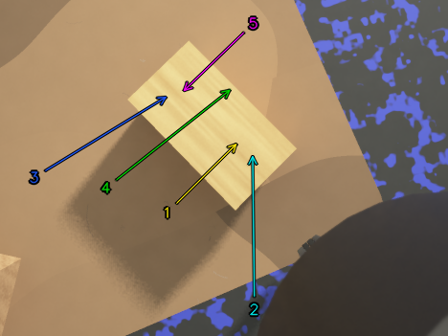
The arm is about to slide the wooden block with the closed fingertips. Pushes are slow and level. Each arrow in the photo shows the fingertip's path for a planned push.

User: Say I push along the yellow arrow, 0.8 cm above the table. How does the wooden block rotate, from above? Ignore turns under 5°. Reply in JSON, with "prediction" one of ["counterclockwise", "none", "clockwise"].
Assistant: {"prediction": "counterclockwise"}
